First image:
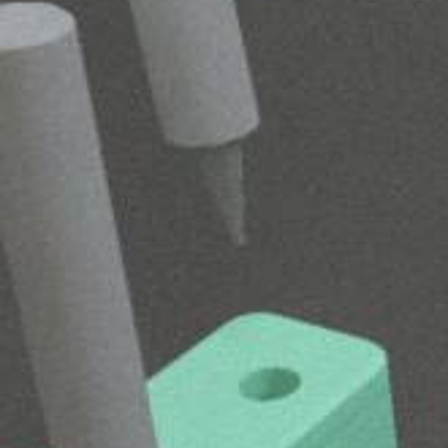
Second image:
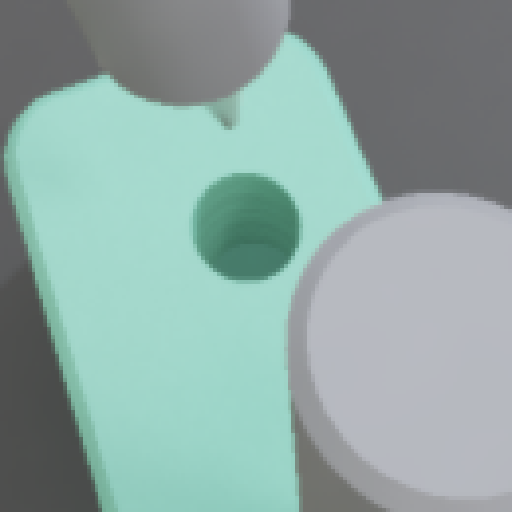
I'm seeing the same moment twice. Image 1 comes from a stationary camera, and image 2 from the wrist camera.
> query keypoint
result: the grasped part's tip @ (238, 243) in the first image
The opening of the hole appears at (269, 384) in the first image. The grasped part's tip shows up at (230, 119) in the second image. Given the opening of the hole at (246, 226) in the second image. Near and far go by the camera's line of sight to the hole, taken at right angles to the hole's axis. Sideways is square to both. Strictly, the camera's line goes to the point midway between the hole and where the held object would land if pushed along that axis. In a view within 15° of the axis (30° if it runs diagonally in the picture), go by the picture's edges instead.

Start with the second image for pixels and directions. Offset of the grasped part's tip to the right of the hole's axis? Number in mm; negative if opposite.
-0.2
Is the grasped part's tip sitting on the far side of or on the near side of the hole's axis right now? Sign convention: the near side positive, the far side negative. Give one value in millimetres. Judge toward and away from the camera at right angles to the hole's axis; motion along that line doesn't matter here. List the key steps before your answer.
The second image: bottom at (230, 119), hole at (246, 226)
The first image: bottom at (238, 243), hole at (269, 384)
Let g be the gap along the axis, d the offset away from the second image's camera, and s the offset to the right in the second image
s ≈ -0.2 mm
In the second image it looks 8.0 mm out along the axis: 0.34 g + 0.94 d = 8.0
In the first image it looks 22.8 mm out along the axis: 0.84 g + 0.31 d - 0.45 s = 22.8
Solving: g = 27.6 mm, d = -1.5 mm
=> +1.5
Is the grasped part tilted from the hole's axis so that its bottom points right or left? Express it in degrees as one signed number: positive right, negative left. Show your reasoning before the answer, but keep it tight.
Bottom at (230, 119)
20 mm back along its center line: (186, 8)
If it were straight, that would be at (214, 2)
The difference has a component of 29.0 px left
At about 14.4 px/mm, that's 29.0 / 14.4 = 2.0 mm
Its top leans asin(2.0 / 20) = 6° that way, so its bottom points right
=> +6
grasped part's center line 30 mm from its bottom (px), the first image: (197, 65)
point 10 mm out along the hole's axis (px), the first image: (261, 333)
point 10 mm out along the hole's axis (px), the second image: (240, 185)
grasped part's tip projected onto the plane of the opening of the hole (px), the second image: (246, 243)
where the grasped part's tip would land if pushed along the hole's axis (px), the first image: (261, 387)
